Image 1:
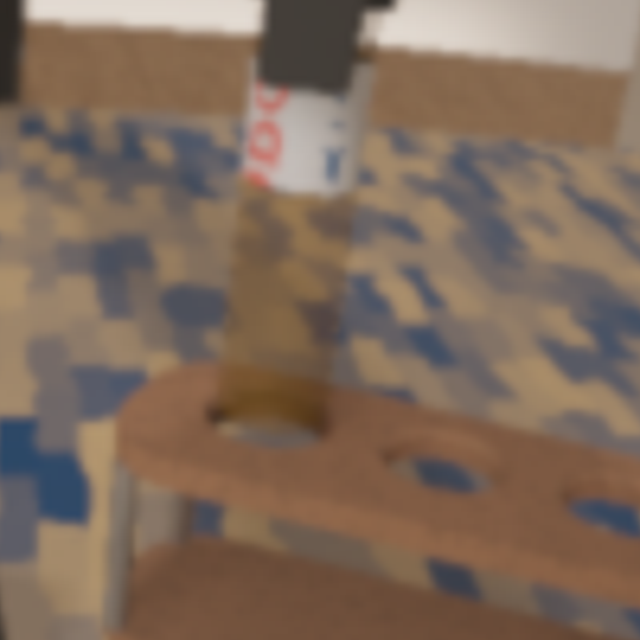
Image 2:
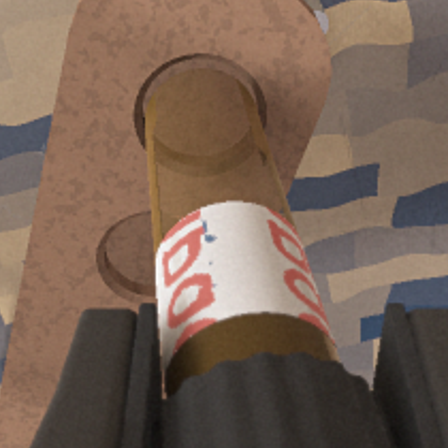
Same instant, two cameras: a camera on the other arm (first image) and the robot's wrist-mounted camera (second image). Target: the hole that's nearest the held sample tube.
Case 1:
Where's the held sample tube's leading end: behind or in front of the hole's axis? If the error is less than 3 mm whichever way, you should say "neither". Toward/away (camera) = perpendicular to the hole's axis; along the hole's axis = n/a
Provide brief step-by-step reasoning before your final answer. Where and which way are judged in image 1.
Image 1: tip at [270, 414], hole at [270, 417]
Image 2: tip at [200, 120], hole at [200, 118]
Let g be the gap along the axis, d the offset away from image 1's camera, and s the offset to the right in image 1
s ≈ 0.0 mm
In image 1 it looks 0.6 mm out along the axis: 0.9 g + 0.43 d = 0.6
In image 2 it looks 0.0 mm across the axis (right is positive): 0.99 d - 0.1 s = 0.0
Solving: g = 0.7 mm, d = 0.0 mm
=> neither
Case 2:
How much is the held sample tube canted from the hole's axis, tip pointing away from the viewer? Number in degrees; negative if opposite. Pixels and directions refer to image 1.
-3
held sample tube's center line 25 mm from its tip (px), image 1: [286, 282]
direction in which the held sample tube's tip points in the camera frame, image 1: [-0.12, 0.89, 0.44]
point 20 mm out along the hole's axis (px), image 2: [204, 175]
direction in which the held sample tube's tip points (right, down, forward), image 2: [-0.11, -0.62, 0.78]
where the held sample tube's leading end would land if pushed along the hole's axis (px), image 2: [200, 118]
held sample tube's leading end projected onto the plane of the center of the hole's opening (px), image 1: [270, 417]
